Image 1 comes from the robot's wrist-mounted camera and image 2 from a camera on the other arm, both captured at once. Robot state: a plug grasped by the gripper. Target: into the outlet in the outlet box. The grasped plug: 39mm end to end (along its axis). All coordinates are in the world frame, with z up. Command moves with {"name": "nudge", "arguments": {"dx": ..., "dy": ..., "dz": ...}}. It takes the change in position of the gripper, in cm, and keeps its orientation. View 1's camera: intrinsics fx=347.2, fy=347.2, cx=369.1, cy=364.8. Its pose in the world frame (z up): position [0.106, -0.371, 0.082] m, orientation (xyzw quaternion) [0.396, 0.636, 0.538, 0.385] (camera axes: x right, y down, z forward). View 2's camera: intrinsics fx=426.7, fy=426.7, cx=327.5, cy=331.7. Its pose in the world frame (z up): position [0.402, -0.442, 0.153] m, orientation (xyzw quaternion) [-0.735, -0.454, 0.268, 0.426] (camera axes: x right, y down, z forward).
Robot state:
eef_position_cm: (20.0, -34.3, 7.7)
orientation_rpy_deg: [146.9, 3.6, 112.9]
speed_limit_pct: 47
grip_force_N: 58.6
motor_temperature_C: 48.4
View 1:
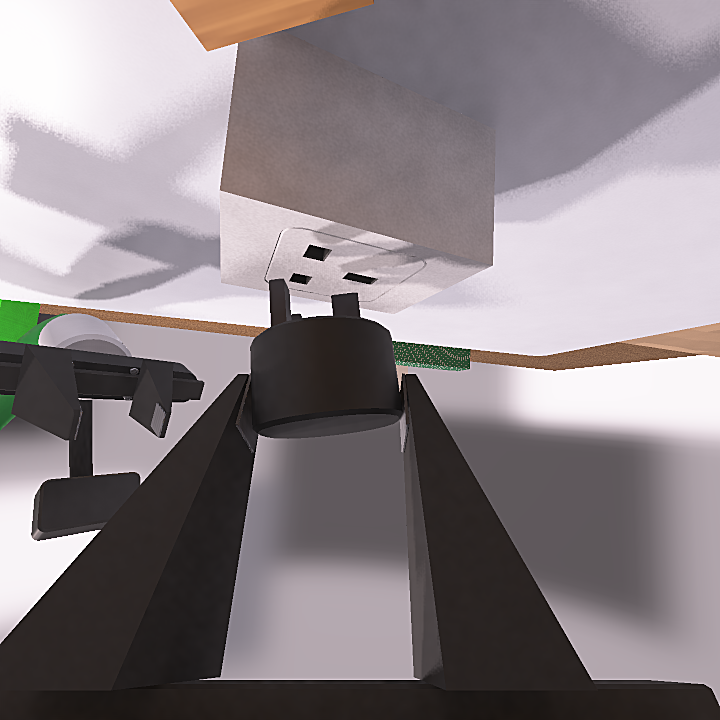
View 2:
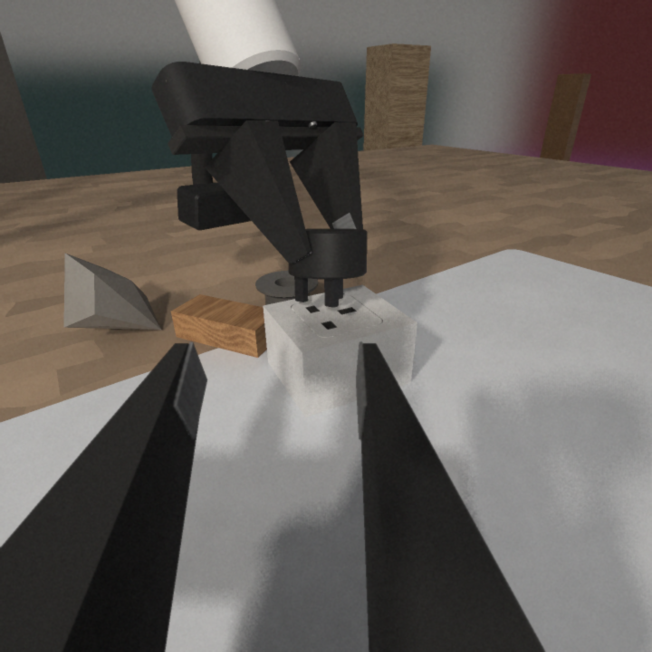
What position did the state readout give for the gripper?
(20.0, -34.3, 7.7)
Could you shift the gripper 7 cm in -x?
{"name": "nudge", "arguments": {"dx": -7.0, "dy": 0.0, "dz": 0.0}}
